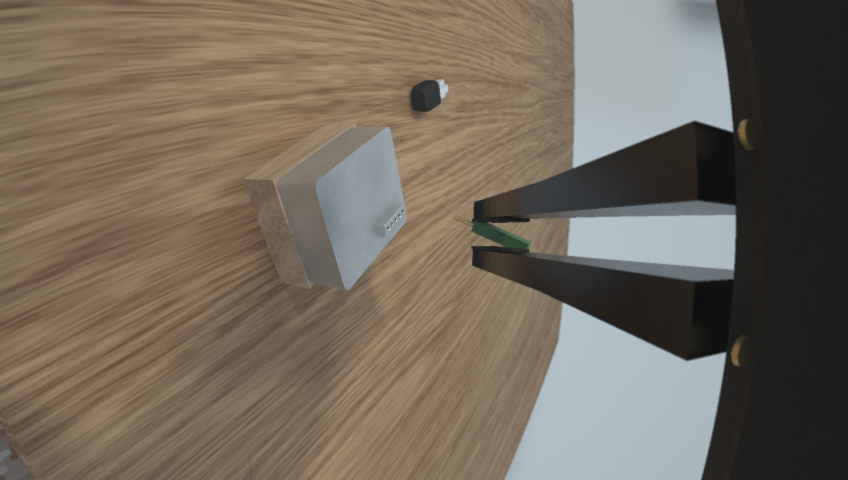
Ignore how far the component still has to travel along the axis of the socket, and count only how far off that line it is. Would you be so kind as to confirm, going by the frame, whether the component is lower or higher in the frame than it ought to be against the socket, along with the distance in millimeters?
Higher, 4 mm
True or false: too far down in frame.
False
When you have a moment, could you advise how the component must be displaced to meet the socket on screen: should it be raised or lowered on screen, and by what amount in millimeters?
Lowered, 4 mm
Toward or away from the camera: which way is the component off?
Away from the camera
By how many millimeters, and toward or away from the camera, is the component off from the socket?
2 mm away from the camera.
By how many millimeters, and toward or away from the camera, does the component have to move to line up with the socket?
2 mm toward the camera.
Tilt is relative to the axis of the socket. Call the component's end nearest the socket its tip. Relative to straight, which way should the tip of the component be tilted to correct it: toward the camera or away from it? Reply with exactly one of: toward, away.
away
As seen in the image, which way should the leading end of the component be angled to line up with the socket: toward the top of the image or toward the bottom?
bottom
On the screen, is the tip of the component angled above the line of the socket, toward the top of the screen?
Yes
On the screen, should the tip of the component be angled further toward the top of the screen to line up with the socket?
No
